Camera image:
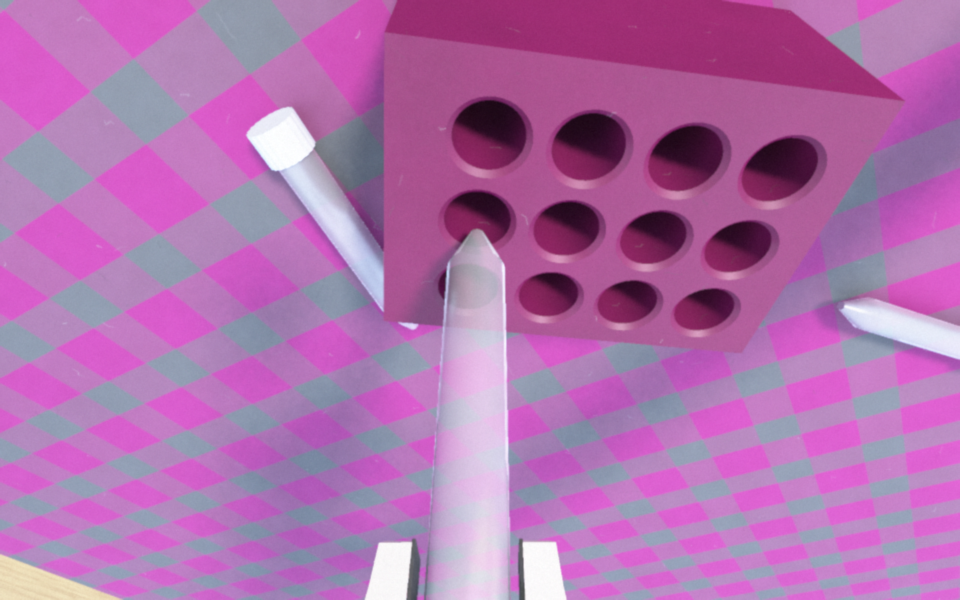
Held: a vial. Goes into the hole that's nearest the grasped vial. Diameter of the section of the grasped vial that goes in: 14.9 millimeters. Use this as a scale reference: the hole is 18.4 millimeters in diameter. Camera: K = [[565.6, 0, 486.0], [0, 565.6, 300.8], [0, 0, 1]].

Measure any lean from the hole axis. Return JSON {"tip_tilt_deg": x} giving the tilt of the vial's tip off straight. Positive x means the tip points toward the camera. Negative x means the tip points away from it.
{"tip_tilt_deg": 7}

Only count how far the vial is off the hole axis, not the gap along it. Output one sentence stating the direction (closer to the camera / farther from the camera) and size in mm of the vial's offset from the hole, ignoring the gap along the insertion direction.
The vial is 3 mm farther from the camera.

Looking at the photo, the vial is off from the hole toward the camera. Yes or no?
No
